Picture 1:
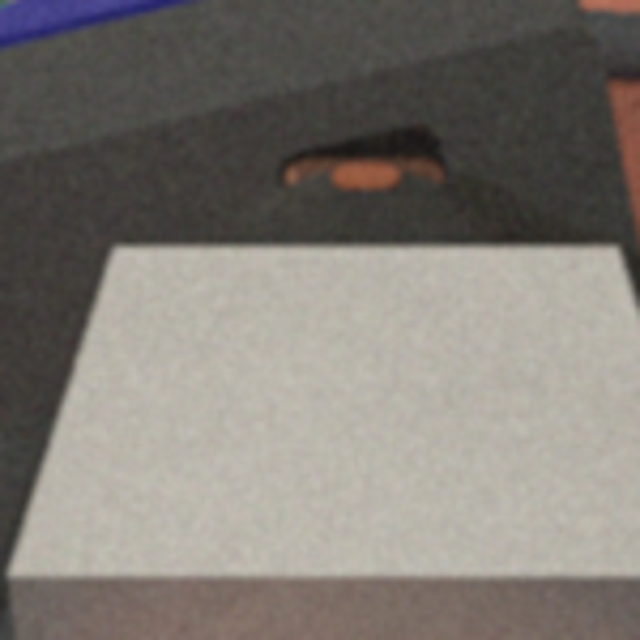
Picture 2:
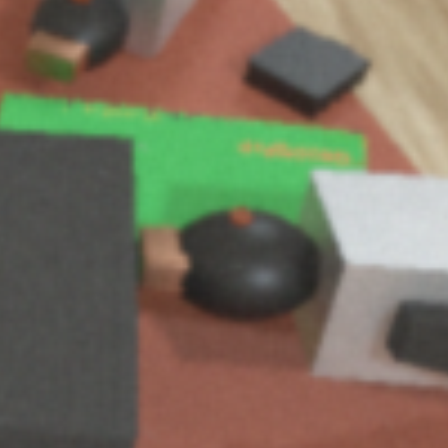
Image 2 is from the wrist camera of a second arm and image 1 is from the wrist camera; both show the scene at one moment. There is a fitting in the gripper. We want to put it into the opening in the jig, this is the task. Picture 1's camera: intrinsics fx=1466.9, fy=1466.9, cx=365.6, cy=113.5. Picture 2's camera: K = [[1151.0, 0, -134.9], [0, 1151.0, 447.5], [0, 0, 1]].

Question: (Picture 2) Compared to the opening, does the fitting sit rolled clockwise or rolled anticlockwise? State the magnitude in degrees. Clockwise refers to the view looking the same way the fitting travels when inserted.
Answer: 14° clockwise
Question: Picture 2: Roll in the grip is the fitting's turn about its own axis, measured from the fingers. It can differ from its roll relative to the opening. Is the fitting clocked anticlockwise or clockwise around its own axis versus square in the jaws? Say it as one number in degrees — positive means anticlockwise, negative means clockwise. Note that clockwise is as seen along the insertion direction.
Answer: 0
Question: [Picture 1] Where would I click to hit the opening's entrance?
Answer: [366, 183]
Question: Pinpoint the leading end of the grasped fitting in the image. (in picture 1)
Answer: [366, 194]
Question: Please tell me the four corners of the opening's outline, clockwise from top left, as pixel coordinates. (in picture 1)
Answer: [275, 163], [435, 125], [456, 204], [299, 239]
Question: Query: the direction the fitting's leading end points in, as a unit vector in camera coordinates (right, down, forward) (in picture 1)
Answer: [0.00, -0.40, 0.92]
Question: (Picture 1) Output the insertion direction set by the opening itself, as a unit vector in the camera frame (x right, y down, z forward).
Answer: [0.00, -0.40, 0.92]
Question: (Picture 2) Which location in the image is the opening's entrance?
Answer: [126, 257]
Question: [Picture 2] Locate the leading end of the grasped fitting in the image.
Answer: [139, 257]
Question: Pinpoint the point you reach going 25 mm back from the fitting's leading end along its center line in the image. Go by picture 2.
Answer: [283, 267]
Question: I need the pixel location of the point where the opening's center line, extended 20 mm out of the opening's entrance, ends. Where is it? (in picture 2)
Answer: [241, 265]
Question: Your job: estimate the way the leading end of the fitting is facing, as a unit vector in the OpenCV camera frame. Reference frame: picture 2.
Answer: [-0.99, -0.09, 0.09]
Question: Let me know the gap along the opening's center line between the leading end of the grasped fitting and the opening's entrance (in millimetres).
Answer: 2.3
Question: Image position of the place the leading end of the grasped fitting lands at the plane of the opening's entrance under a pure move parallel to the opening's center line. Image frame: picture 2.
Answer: [126, 256]
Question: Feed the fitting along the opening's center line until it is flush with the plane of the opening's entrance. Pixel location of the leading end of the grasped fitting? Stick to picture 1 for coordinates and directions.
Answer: [366, 182]
